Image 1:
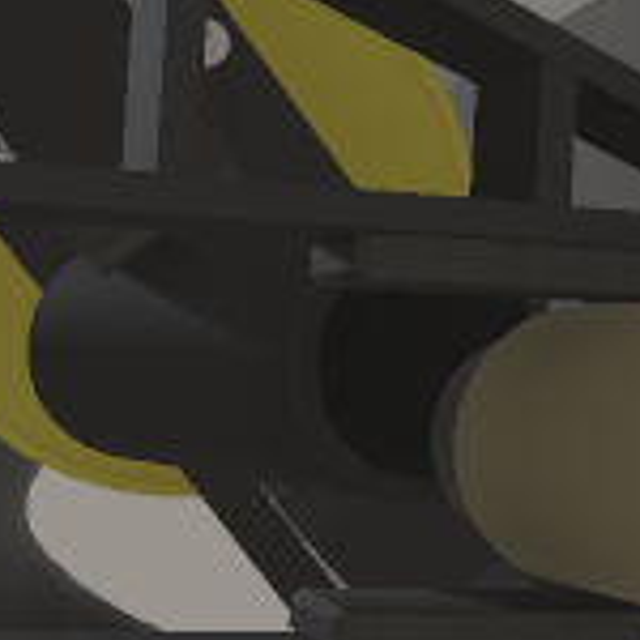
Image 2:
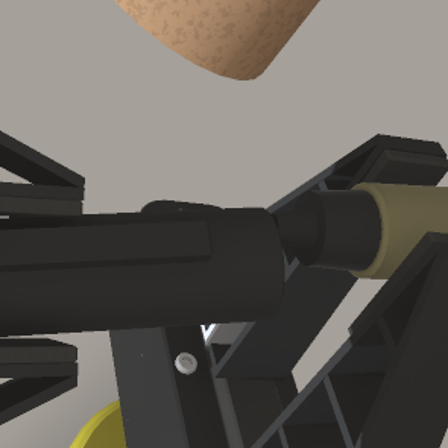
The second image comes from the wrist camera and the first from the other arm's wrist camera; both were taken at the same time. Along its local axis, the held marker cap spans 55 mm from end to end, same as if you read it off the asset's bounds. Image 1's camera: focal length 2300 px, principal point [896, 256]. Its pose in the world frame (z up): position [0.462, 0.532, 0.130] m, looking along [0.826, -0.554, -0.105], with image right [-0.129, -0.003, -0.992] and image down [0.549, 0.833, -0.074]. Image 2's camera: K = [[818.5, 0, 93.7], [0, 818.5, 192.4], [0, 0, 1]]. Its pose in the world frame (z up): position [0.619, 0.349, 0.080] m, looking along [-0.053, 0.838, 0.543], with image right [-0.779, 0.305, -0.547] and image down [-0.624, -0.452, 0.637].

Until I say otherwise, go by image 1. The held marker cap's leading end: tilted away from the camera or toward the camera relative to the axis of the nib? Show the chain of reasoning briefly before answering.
Leading end at [431, 361]
50 mm back along its center line: [162, 349]
If it were straight, that would be at [236, 356]
The difference has a component of 75.5 px toward the camera
At about 12.89 px/mm, that's 75.5 / 12.89 = 5.9 mm
Its rear end leans asin(5.9 / 50) = 7° that way, so its leading end points away from the camera
So: away

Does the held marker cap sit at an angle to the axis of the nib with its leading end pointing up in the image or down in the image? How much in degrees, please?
0 degrees

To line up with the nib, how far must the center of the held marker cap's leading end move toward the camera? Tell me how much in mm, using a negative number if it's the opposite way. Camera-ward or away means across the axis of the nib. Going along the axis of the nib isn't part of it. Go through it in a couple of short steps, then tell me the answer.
Image 1: leading end at [431, 361], nib at [495, 433]
Image 2: leading end at [264, 263], nib at [272, 226]
Let g be the gap along the axis, d the offset away from image 1's camera, and s the offset downward in image 1
s ≈ -4.1 mm
In image 1 it looks 4.4 mm out along the axis: 0.33 g - 0.94 d - 0.04 s = 4.4
In image 2 it looks 1.1 mm out along the axis: 0.91 g - 0.3 d + 0.29 s = 1.1
Solving: g = 1.2 mm, d = -4.1 mm
So: -4.1
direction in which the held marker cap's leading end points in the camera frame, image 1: [0.59, -0.02, -0.81]
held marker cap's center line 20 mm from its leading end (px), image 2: [139, 269]
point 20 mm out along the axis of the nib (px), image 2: [150, 221]
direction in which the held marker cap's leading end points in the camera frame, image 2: [0.99, -0.04, 0.13]
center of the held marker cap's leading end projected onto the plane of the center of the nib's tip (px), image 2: [271, 263]
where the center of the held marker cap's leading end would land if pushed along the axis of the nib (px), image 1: [437, 361]

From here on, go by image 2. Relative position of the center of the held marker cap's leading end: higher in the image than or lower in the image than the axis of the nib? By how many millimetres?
lower, 5.8 mm

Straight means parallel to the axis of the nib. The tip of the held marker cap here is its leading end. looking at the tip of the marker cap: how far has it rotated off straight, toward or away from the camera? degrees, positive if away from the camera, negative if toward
-5°
